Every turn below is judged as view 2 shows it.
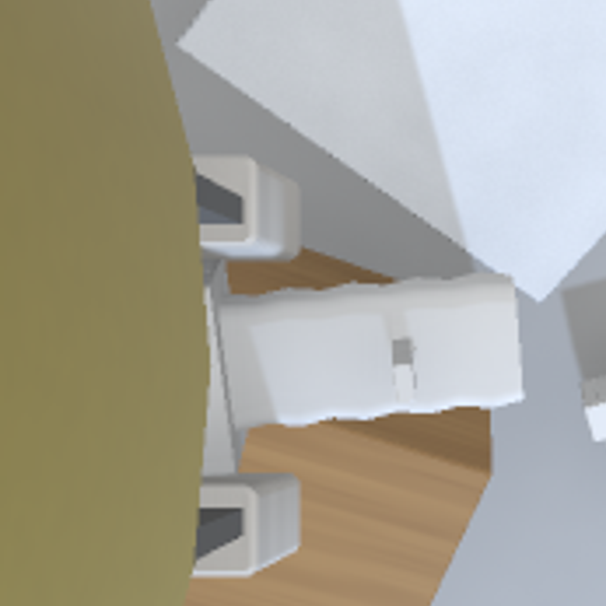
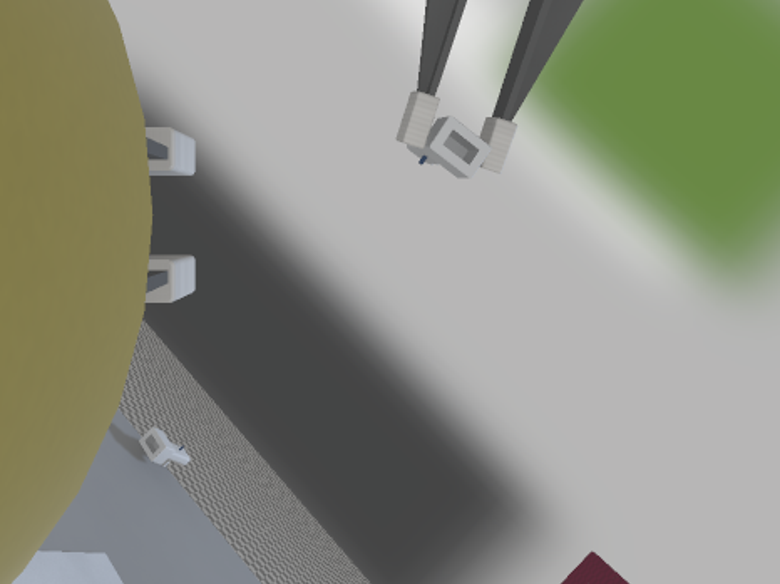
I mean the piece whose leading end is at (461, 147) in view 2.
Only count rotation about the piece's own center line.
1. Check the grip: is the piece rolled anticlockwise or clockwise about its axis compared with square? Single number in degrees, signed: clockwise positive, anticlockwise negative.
18

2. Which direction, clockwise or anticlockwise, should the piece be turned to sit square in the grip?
anticlockwise
